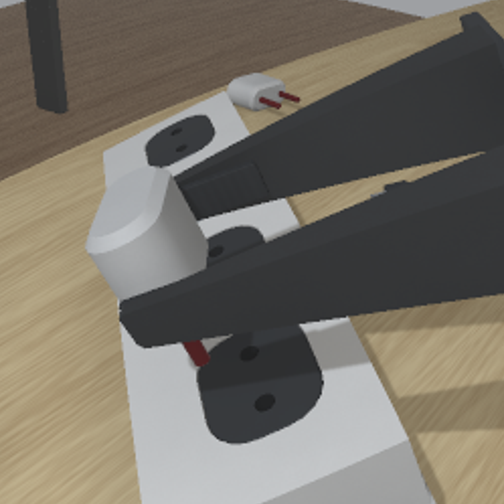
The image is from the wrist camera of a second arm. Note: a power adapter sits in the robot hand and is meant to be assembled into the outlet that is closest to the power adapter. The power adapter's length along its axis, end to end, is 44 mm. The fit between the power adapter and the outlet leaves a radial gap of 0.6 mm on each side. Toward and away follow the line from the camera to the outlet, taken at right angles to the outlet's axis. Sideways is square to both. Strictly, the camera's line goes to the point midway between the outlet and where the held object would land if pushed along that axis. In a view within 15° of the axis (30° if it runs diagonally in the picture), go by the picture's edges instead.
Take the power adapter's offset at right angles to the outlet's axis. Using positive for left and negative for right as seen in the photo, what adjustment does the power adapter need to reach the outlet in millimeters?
-6 mm
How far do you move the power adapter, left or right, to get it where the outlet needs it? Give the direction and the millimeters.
6 mm right
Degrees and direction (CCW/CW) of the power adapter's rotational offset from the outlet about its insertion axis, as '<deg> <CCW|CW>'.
11.5 CW
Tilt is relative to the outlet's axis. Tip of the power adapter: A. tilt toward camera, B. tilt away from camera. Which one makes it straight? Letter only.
B
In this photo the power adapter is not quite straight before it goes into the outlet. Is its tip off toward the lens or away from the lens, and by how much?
Toward the lens, 5.7°
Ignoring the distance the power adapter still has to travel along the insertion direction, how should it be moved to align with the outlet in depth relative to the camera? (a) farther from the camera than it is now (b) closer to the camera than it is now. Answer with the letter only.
b
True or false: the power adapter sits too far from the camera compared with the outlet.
True
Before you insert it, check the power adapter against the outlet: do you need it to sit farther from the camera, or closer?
Closer
